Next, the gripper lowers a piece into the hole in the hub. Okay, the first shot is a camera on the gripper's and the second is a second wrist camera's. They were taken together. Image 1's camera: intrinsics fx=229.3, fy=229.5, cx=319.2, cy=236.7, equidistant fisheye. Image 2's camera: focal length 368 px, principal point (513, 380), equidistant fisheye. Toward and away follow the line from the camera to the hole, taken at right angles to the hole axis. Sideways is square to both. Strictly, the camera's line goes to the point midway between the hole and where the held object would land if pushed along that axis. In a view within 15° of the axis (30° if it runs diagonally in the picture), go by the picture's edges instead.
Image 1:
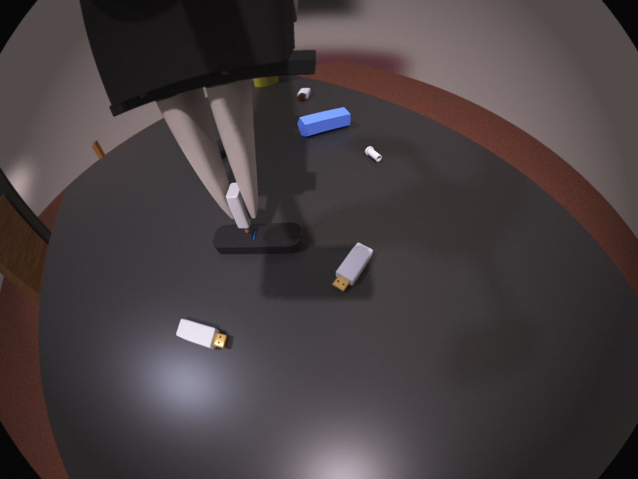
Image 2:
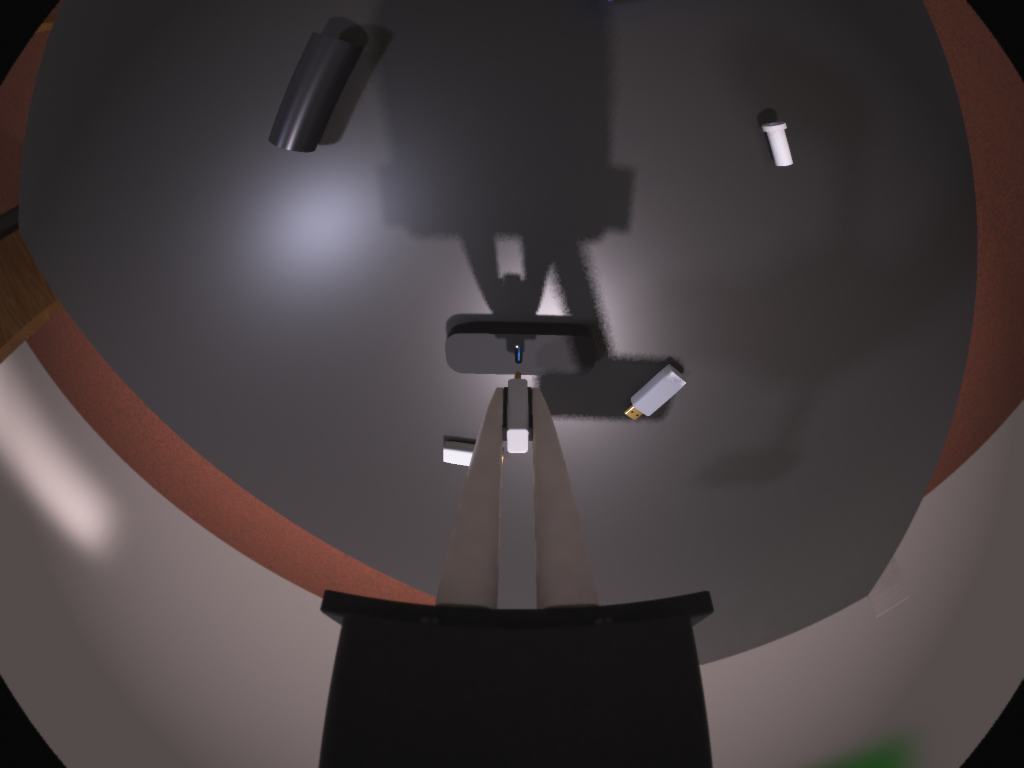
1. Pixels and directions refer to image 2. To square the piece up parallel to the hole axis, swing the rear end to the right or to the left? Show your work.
Tip at (517, 379)
30 mm back along its center line: (517, 435)
If it were straight, that would be at (513, 433)
The difference has a component of 3.9 px to the right
At about 3.0 px/mm, that's 3.9 / 3.0 = 1.3 mm
Its rear end leans asin(1.3 / 30) = 2° that way, so its tip points to the left
Answer: Left
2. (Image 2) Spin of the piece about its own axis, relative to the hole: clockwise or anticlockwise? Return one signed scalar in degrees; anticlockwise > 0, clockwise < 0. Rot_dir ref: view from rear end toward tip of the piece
0
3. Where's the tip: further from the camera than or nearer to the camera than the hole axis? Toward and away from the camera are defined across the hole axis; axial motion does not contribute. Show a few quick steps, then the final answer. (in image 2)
Image 2: tip at (517, 379), hole at (518, 354)
Image 1: tip at (248, 227), hole at (253, 234)
Let g be the gap along the axis, d the offset away from image 2's camera, and s the offset to the right in image 2
s ≈ 0.3 mm
In image 2 it looks 9.6 mm out along the axis: 0.55 g + 0.84 d = 9.6
In image 1 it looks 5.6 mm out along the axis: 0.66 g - 0.64 d - 0.39 s = 5.6
Solving: g = 12.1 mm, d = 3.5 mm
Answer: Further
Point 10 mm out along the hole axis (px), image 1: (250, 225)
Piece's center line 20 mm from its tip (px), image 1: (239, 206)
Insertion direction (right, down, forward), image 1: [0.04, 0.60, 0.80]
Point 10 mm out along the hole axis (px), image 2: (517, 368)
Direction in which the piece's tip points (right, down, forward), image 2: [0.01, -0.63, 0.78]
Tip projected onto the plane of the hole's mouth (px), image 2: (518, 362)
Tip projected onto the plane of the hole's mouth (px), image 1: (253, 238)
